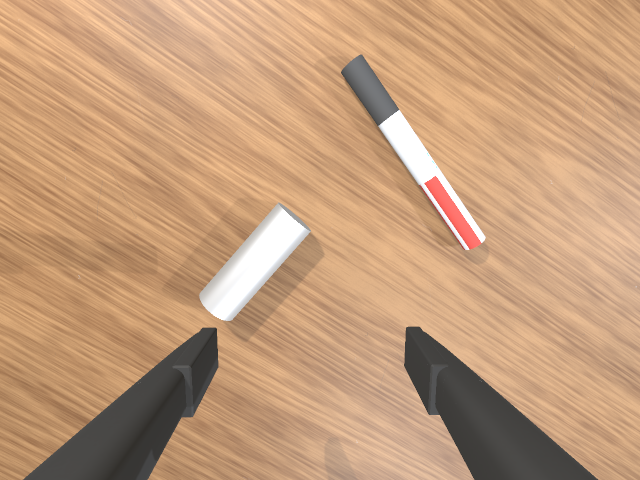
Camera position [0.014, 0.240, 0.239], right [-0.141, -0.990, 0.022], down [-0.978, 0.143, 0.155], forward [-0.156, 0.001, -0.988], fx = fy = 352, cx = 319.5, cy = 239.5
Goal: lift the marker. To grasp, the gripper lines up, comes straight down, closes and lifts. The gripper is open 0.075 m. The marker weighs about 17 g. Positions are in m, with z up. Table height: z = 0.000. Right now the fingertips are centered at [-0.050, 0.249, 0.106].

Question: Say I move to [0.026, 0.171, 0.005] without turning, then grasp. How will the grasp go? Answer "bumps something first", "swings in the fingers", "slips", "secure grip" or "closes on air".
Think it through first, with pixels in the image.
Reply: Open fingertips: [357, 150] and [472, 151]
Their height above the table: 0.005 m
Way in: clear.
The fingers overlap it by 0.011 m from their tips.
Width at the pads: 0.031 m
Once gripped, the pads press on it head-on.
Weight: about 17 g
Center of mass: [415, 156], 0.005 m horizontally from the middle of where it's gripped
The pads can hold that.
Answer: secure grip

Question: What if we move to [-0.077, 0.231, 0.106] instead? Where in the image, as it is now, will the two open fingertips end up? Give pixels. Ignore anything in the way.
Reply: [273, 402] and [454, 400]

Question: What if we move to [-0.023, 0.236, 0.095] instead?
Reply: [243, 271] and [421, 271]

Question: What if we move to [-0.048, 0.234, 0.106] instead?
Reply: [256, 338] and [442, 337]

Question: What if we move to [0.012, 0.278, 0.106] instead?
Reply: [110, 204] and [311, 205]

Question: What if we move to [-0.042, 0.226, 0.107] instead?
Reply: [270, 321] and [459, 321]

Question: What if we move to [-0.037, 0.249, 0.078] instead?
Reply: [228, 294] and [386, 294]

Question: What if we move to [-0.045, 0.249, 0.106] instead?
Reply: [215, 336] and [403, 335]
